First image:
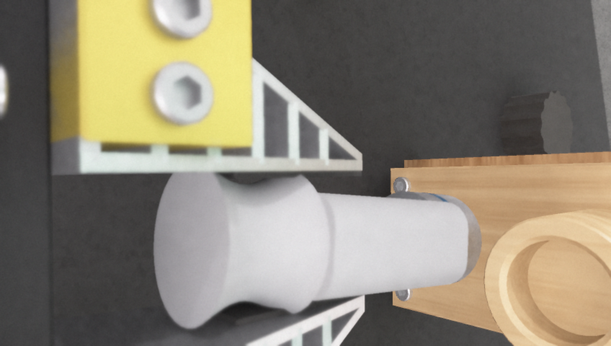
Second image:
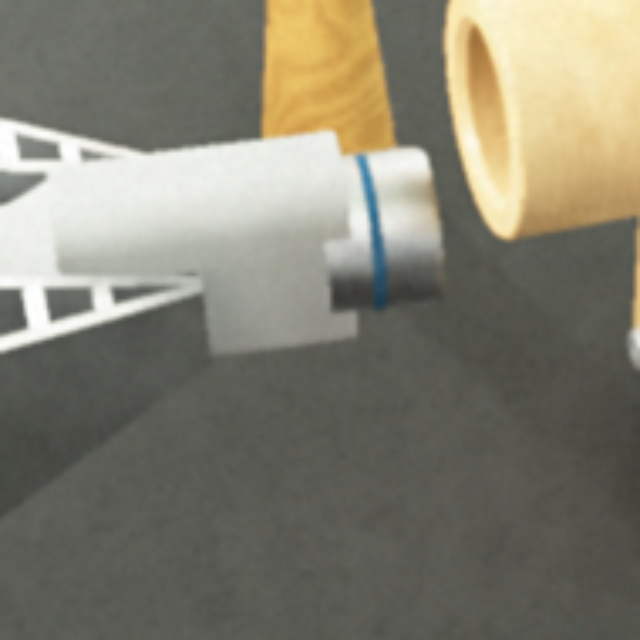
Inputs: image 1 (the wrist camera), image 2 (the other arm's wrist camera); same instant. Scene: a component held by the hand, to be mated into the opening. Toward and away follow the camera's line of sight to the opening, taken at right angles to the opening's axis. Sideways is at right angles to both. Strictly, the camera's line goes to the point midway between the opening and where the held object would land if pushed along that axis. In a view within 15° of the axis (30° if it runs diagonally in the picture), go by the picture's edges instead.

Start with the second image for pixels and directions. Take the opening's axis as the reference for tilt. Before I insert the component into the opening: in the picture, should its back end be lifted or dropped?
Dropped
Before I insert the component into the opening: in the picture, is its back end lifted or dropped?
Lifted
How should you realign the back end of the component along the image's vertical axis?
Tilt it down
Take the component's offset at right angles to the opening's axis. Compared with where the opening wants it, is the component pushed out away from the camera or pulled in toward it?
Pushed out
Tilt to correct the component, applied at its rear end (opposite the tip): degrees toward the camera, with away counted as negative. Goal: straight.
4°
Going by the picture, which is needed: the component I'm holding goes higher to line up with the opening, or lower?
higher
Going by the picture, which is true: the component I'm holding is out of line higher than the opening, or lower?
lower
